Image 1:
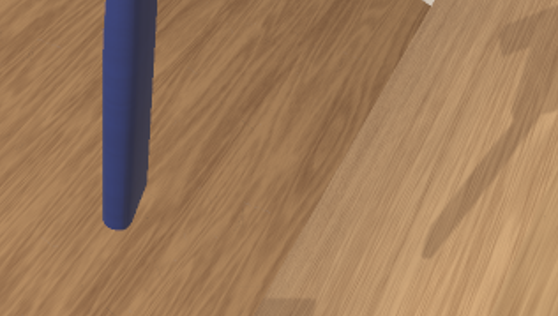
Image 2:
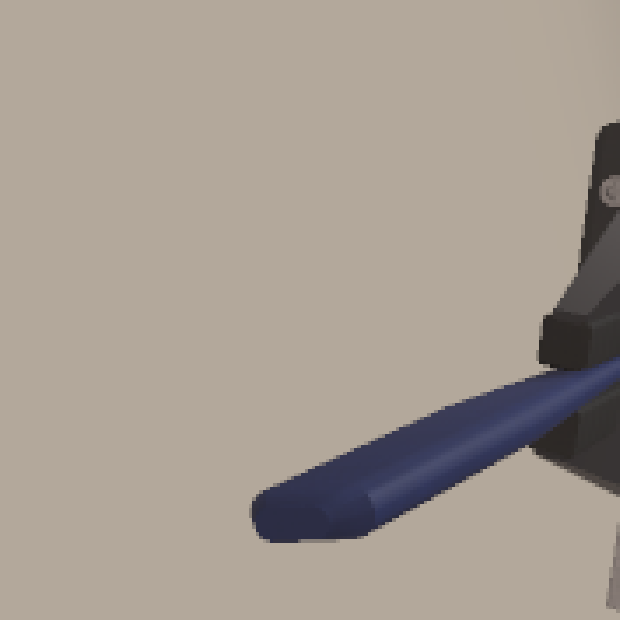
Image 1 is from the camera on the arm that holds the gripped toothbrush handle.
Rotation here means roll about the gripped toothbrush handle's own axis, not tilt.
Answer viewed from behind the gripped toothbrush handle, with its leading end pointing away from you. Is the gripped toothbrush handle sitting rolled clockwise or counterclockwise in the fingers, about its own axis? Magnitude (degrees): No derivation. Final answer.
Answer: Clockwise, 17.6 deg

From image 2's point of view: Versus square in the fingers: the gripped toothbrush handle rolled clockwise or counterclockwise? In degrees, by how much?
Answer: Counterclockwise, 17.6 deg

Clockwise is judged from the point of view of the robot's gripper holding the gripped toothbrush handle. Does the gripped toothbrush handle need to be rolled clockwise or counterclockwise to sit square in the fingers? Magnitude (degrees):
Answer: Counterclockwise, 17.6 deg

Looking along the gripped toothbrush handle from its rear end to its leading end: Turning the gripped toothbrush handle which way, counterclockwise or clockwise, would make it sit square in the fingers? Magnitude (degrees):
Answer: Counterclockwise, 17.6 deg
